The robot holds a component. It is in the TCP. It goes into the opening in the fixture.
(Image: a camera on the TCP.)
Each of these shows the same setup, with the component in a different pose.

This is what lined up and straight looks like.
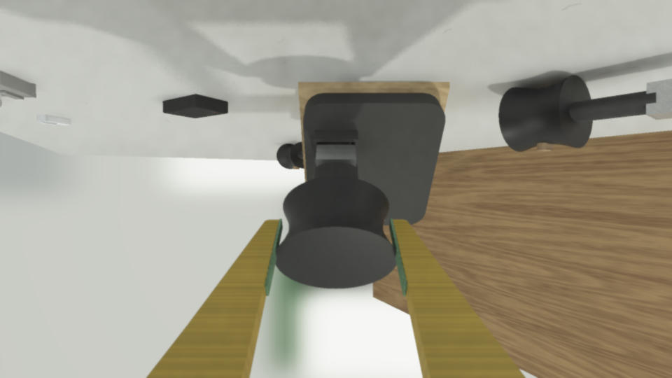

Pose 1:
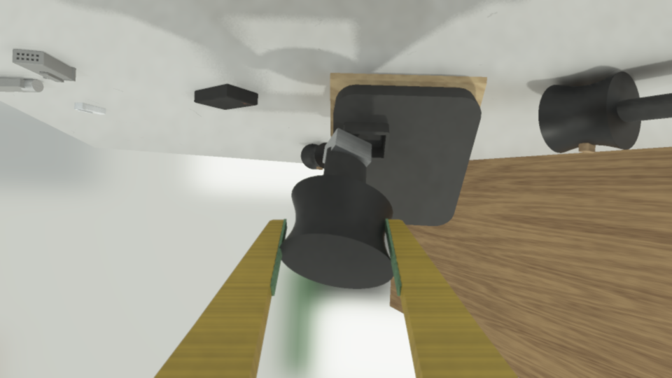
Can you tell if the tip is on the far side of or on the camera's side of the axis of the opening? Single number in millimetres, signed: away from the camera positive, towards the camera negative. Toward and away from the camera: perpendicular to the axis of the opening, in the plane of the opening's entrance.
-1.8

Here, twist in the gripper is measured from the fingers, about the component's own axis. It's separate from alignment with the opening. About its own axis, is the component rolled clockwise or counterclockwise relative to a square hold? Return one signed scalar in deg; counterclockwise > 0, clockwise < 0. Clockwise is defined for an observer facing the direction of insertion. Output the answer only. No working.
-28

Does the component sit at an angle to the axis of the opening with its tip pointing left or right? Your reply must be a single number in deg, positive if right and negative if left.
+1

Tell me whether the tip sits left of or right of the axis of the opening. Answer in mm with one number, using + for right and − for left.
-8.5
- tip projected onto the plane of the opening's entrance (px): x=348, y=142

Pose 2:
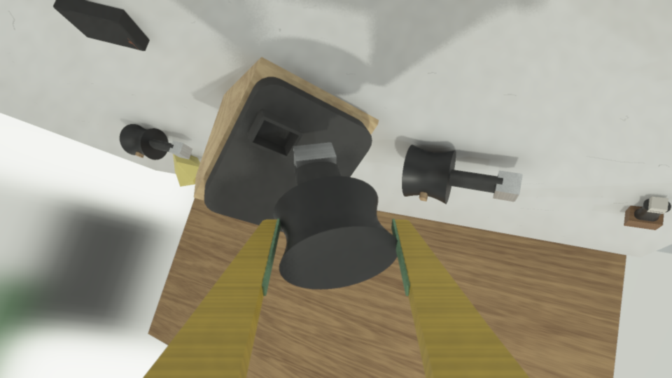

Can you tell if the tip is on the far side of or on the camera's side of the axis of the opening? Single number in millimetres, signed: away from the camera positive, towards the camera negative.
+9.4

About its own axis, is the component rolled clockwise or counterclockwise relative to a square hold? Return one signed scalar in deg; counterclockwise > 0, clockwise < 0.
-1

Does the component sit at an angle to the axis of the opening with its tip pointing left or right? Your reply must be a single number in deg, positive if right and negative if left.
+4

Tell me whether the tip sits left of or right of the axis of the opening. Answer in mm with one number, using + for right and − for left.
+14.9
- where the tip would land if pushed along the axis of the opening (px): x=309, y=145

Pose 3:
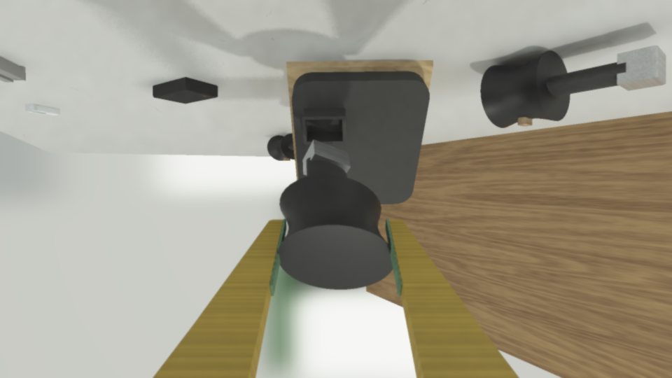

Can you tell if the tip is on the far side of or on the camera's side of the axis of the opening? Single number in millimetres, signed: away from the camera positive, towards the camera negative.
+6.2

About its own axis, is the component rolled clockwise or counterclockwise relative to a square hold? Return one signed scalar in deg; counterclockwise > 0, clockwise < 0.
-27

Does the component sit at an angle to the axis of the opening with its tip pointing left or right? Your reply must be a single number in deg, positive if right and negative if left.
-4

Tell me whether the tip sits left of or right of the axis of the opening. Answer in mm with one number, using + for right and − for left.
+0.2
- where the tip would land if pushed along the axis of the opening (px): x=324, y=140
